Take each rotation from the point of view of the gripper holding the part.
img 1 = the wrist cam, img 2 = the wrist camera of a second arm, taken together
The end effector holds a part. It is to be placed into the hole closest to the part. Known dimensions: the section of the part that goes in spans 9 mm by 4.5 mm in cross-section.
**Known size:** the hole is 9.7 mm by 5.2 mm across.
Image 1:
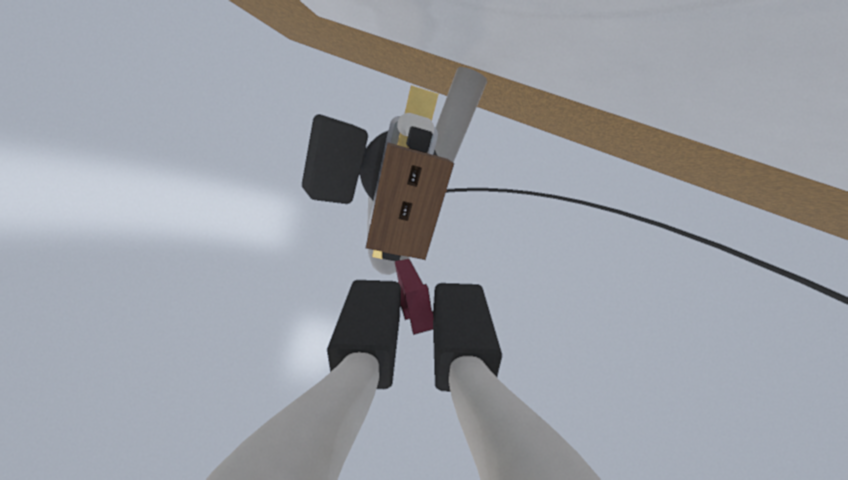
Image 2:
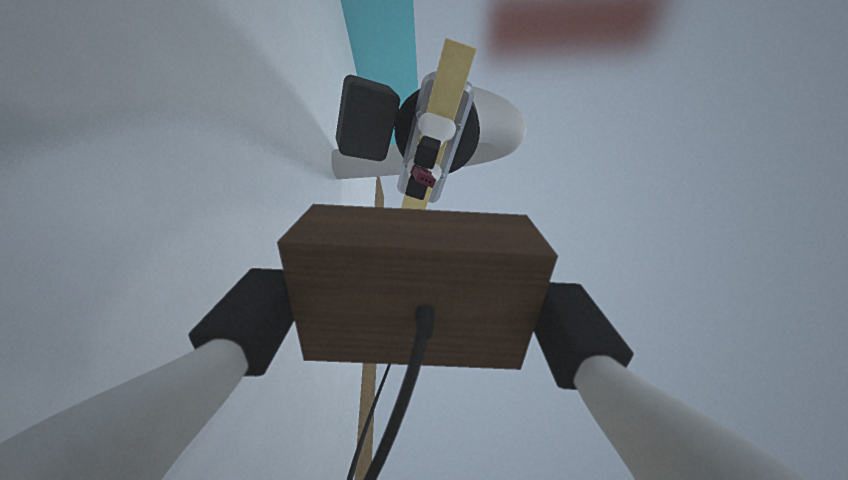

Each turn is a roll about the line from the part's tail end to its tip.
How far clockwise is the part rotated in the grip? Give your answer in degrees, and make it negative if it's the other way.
-10.9

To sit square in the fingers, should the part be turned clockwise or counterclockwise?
Clockwise
